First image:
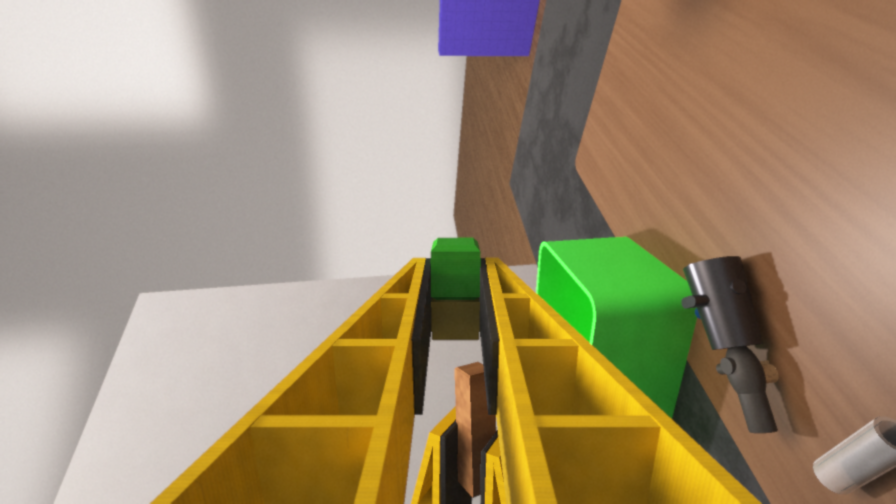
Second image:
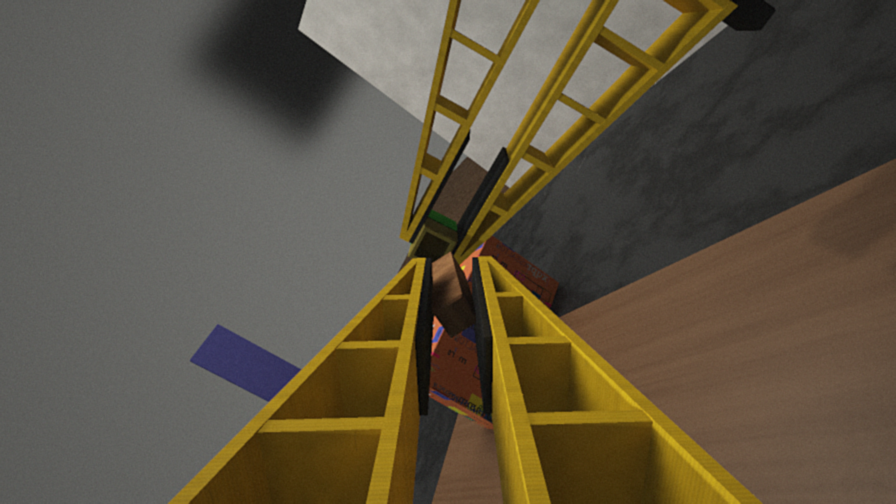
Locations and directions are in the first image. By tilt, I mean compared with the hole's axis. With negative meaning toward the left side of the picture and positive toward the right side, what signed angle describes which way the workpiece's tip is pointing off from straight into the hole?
-2°
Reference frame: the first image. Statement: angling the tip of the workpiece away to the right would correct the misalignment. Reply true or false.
true
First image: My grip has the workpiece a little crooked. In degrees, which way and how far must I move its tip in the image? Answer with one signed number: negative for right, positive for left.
-2°
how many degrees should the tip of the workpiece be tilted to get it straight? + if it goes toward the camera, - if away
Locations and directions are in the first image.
+5°
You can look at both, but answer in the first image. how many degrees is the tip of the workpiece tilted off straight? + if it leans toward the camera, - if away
-5°
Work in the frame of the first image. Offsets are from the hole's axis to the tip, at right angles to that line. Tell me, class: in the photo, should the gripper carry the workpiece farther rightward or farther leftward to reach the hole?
It should carry it farther leftward.
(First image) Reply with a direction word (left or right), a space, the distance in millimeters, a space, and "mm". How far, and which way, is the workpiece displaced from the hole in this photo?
right 5.0 mm
